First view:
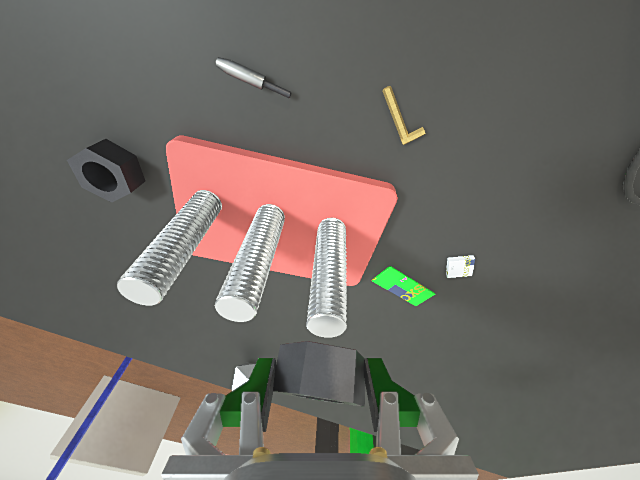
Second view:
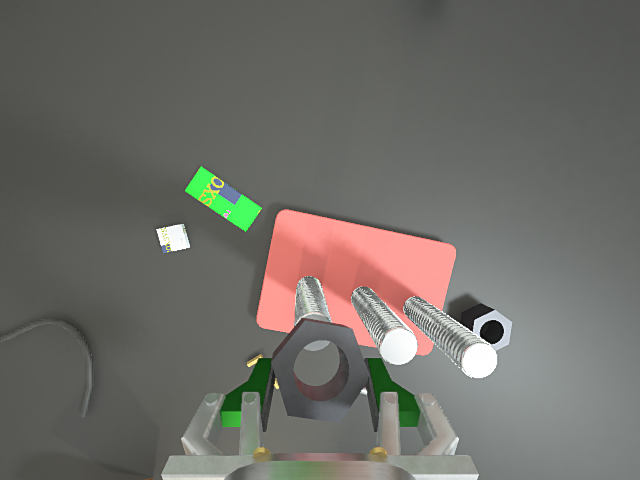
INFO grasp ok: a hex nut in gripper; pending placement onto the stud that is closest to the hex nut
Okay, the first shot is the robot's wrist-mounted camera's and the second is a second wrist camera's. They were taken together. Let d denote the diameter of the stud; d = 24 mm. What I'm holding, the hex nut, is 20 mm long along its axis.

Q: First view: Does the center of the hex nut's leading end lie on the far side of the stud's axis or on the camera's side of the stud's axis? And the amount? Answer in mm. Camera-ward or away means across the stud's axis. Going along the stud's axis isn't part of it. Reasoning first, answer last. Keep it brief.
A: The first view: leading end at [323, 352], stud at [326, 327]
The second view: leading end at [316, 359], stud at [313, 332]
Let g be the gap along the axis, d the offset away from the first view's camera, and s the offset to the right in the first view
s ≈ -0.4 mm
In the first view it looks 11.9 mm out along the axis: 0.84 g + 0.54 d = 11.9
In the second view it looks 13.2 mm out along the axis: 0.42 g - 0.9 d - 0.11 s = 13.2
Solving: g = 18.1 mm, d = -6.2 mm
So: camera's side, 6.2 mm
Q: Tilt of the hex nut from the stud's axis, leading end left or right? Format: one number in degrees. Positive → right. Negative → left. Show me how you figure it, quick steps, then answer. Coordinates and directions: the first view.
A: Leading end at [323, 352]
20 mm back along its center line: [318, 397]
If it were straight, that would be at [321, 395]
The difference has a component of 2.8 px left
At about 2.21 px/mm, that's 2.8 / 2.21 = 1.3 mm
Its tail end leans asin(1.3 / 20) = 4° that way, so its leading end points right
So: 4
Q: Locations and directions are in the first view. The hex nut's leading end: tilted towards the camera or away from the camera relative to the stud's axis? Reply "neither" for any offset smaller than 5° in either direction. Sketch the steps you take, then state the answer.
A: If it were straight, the hex nut would be seen about 62° from end-on
It's seen about 80° from end-on
Its tail end leans 80 - 62 = 18° away from the camera, so its leading end points towards the camera
So: towards
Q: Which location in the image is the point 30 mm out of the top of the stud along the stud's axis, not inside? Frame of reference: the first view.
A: [322, 382]
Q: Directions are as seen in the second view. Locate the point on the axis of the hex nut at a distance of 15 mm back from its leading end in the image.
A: [320, 367]
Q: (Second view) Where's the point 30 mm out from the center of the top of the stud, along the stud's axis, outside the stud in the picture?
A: [316, 360]
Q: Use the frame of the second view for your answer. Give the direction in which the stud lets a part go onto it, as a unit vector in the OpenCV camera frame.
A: [-0.07, -0.09, 0.99]
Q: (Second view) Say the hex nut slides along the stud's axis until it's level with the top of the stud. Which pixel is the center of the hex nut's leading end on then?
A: [314, 342]
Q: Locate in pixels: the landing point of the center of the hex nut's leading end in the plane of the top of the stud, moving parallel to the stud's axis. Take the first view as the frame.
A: [325, 320]
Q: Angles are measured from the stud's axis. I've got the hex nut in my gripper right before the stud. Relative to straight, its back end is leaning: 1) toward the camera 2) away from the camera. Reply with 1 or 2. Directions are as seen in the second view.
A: 1
